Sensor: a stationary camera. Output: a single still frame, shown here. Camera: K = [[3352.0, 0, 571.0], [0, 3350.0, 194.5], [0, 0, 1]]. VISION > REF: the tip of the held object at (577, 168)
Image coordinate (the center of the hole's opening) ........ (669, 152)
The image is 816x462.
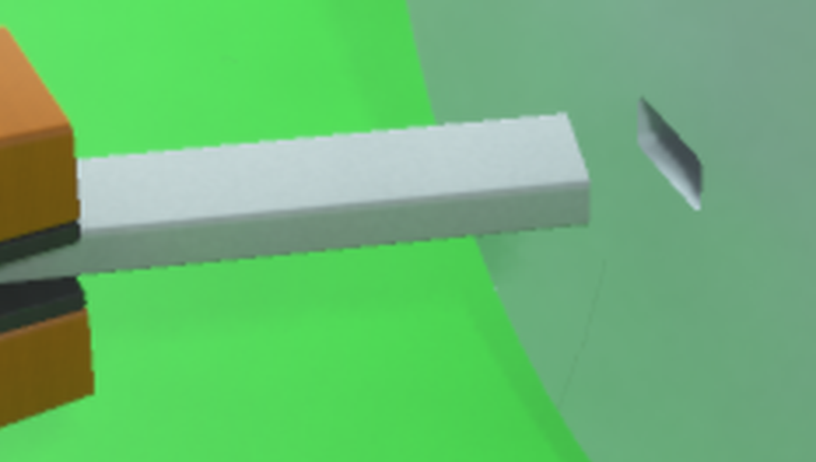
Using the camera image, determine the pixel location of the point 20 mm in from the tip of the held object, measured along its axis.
(344, 191)
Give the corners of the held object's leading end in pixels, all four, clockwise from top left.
(565, 110), (591, 183), (588, 228), (563, 154)
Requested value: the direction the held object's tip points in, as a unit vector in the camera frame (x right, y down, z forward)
[0.98, -0.10, 0.18]
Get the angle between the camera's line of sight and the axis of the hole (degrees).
65.8
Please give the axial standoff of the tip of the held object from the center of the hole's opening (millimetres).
9
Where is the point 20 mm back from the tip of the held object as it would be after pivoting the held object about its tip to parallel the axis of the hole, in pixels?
(363, 231)
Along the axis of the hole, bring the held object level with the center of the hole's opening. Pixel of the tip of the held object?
(669, 141)
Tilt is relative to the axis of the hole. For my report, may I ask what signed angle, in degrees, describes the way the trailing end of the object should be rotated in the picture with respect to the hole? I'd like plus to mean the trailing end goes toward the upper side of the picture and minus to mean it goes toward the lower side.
-10.6°
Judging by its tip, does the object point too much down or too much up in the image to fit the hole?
down
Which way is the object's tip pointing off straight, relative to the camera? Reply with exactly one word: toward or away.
toward
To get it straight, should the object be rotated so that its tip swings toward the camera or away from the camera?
Away from the camera
